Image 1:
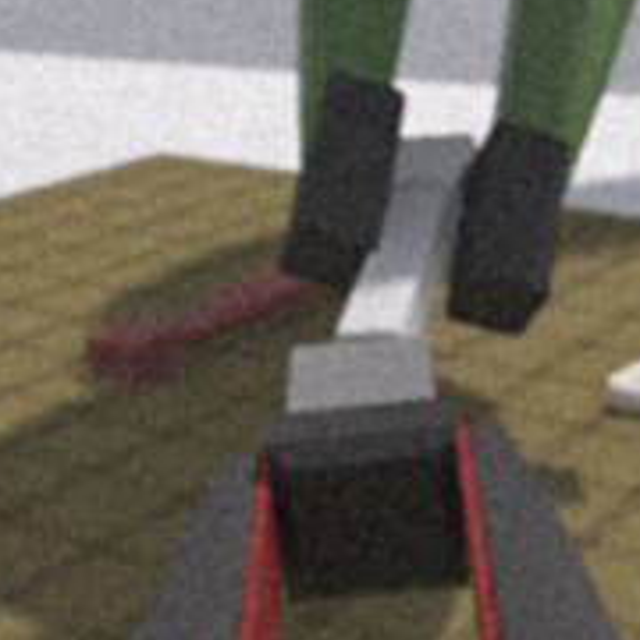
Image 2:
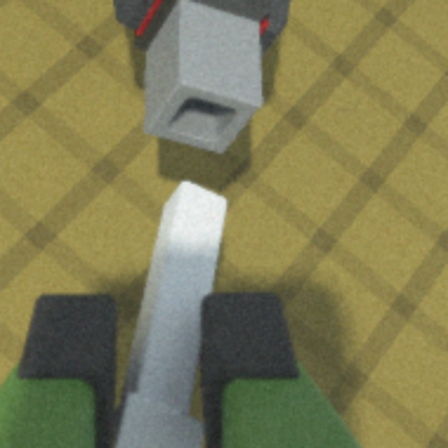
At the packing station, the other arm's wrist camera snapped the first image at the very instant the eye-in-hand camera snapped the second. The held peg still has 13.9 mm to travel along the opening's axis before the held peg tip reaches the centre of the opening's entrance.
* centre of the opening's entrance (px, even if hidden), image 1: (366, 400)
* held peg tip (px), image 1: (370, 361)
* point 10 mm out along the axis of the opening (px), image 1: (365, 360)
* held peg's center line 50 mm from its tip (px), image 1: (437, 180)
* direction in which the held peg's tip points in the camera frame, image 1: [-0.19, 0.55, -0.81]
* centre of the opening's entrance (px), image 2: (202, 120)
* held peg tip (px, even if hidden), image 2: (195, 202)
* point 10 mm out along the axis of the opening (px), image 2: (202, 174)
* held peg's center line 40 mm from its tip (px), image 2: (147, 436)
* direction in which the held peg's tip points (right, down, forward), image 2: [0.17, -0.72, 0.67]
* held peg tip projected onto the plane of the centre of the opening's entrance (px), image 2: (195, 126)
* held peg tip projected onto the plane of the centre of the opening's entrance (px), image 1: (371, 416)
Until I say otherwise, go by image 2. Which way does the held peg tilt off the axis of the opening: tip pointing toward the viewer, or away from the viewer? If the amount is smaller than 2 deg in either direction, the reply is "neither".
away
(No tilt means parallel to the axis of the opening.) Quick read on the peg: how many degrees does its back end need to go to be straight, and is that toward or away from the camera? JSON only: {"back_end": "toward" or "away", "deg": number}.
{"back_end": "away", "deg": 9}
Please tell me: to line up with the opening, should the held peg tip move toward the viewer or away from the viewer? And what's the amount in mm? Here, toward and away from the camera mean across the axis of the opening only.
toward, 1.6 mm
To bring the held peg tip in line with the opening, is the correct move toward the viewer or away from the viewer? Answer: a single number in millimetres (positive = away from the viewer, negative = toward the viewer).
-1.6
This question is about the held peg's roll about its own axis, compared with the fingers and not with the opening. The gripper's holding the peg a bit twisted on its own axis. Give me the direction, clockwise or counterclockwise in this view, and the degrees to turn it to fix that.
Counterclockwise, 25°
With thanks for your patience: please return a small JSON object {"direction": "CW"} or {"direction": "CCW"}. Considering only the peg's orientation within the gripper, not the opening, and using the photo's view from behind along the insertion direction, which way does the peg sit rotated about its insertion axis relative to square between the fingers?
{"direction": "CW"}
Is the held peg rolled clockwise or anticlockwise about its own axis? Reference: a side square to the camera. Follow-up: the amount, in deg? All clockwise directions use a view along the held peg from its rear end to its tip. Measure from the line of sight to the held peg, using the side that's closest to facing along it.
clockwise, 18 deg
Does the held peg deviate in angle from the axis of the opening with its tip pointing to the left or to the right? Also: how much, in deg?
right, 9 deg
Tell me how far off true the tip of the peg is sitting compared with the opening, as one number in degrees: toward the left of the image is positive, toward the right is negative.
-9°
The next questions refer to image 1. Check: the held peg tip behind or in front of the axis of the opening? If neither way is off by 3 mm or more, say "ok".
ok
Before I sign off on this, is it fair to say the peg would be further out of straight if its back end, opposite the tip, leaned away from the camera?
No
